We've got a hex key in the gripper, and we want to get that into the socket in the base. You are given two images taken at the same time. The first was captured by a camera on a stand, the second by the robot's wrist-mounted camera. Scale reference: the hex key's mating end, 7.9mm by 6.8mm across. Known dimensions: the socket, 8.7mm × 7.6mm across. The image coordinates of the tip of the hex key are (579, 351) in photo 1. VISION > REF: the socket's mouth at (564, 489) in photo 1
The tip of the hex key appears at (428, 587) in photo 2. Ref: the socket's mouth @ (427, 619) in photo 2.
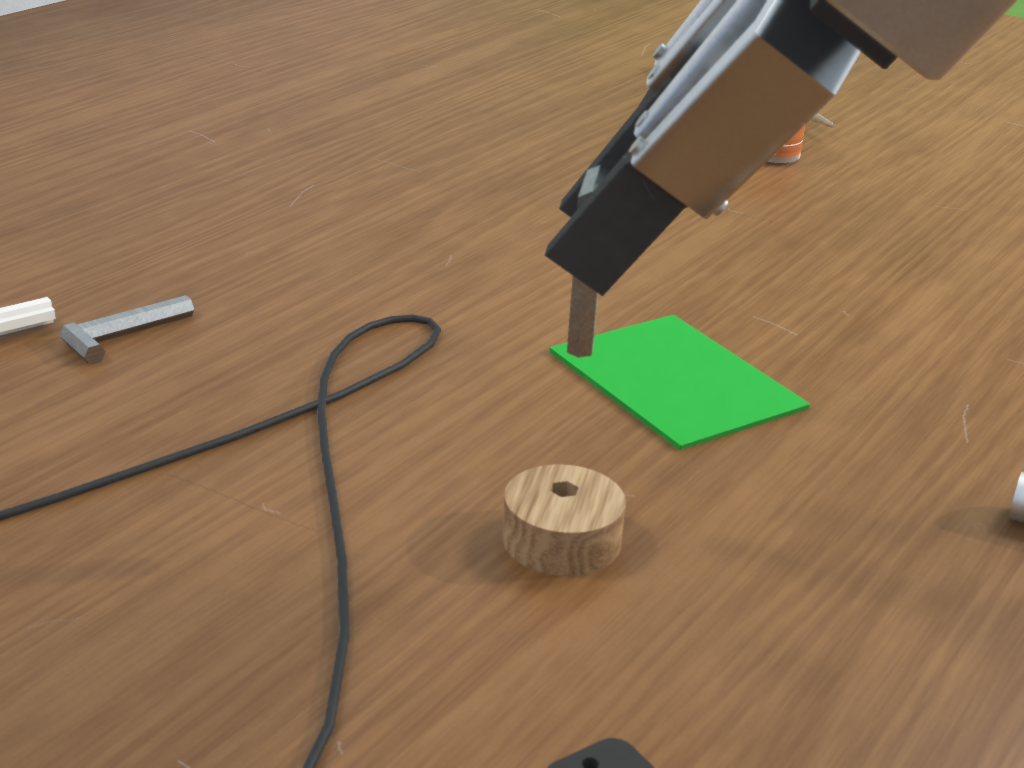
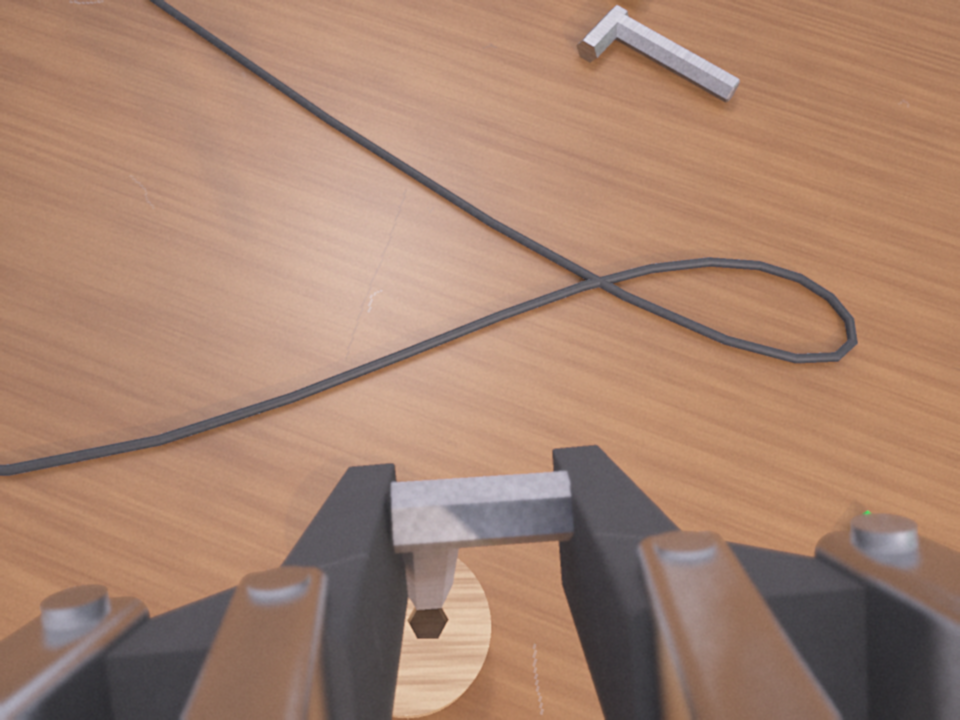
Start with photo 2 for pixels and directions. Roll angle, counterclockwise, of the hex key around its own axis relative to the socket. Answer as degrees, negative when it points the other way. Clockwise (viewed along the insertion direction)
4
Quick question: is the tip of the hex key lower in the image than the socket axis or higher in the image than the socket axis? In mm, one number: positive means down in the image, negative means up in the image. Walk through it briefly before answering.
Lower end at (428, 587), socket at (427, 619)
Gap along the axis ≈ 45.0 mm
Pushed straight in, it lands at (426, 625)
Its miss has a component of 5.4 px down in the image
Scale that way ≈ 5.01 px/mm
Offset = 5.4 / 5.01 = 1.1 mm
Answer: 1.1
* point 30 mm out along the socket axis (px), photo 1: (572, 398)
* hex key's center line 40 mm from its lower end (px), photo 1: (591, 215)
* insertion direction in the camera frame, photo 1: [-0.05, 0.87, 0.49]
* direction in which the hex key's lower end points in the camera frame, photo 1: [-0.05, 0.87, 0.49]
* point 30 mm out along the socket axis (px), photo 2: (428, 595)
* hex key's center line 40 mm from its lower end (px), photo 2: (429, 525)
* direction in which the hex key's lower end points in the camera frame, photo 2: [-0.06, 0.43, 0.90]
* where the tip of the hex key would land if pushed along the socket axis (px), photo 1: (567, 490)
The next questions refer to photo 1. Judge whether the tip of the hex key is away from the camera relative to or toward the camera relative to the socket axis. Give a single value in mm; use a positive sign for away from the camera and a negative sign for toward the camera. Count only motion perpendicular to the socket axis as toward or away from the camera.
-0.4
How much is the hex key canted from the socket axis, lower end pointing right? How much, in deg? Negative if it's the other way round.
0
